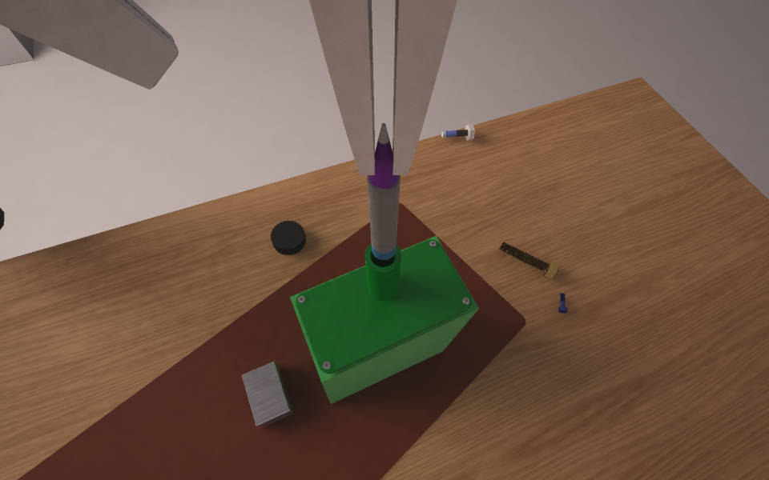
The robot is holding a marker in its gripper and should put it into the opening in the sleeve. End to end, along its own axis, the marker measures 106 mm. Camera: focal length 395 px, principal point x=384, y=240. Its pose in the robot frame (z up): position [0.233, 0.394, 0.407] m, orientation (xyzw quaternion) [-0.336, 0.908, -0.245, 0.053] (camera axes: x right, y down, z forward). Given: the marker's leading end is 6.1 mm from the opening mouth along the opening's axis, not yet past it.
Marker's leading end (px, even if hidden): x=383, y=249
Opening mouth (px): x=383, y=255
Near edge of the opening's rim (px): x=383, y=267
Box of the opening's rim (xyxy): [370, 243, 395, 267]
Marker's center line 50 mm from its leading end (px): x=383, y=205
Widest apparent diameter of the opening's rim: 26 px
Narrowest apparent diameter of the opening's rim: 23 px
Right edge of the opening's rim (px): x=395, y=255
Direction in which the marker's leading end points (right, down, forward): [0.00, 0.45, 0.89]
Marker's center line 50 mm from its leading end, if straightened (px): x=383, y=205
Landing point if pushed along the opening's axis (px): x=383, y=254
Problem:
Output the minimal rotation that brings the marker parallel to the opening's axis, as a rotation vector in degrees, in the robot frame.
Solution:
[0, 0, 0]
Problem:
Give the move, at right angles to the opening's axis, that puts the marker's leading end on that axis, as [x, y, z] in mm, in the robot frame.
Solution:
[-0.2, 1.0, -0.1]
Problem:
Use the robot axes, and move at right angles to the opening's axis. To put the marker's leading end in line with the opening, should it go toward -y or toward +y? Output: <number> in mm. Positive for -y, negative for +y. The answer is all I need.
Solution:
-1.0
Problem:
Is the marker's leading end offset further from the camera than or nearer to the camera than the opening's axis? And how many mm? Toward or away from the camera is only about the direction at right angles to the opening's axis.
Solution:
Further, 0.9 mm
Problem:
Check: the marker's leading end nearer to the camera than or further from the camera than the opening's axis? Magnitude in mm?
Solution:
Further, 0.9 mm
